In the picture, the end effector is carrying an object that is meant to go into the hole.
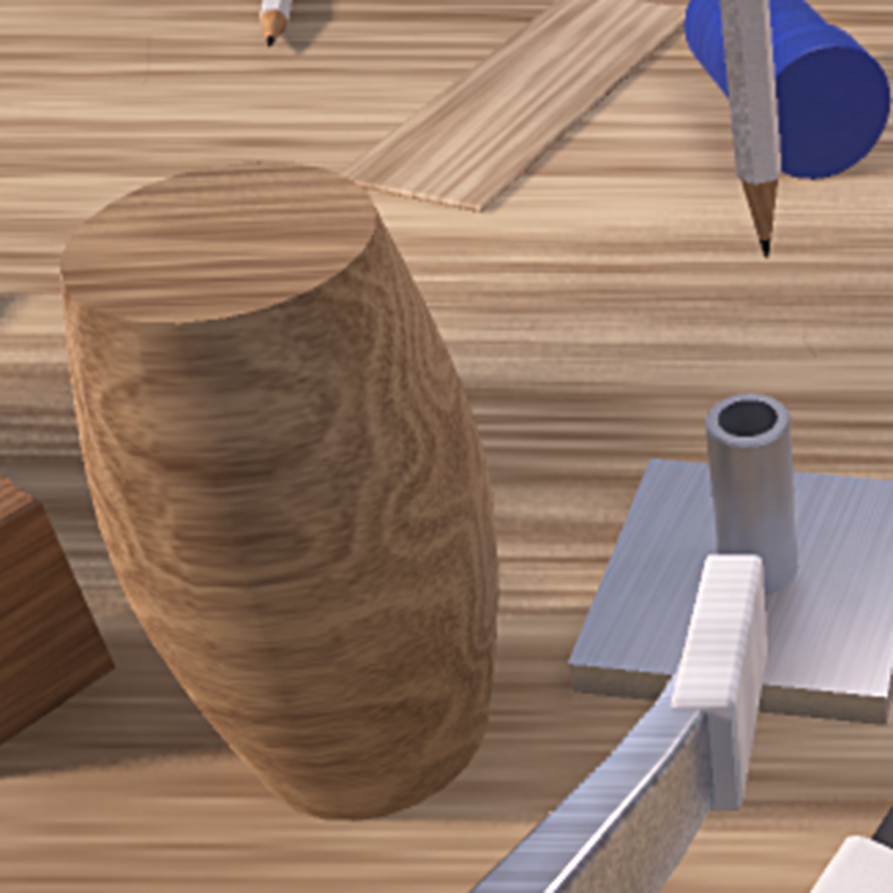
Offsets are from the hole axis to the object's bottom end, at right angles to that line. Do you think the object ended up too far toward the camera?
No
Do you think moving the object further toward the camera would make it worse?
No
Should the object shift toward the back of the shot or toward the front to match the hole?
Toward the front
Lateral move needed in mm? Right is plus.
-4.9 mm
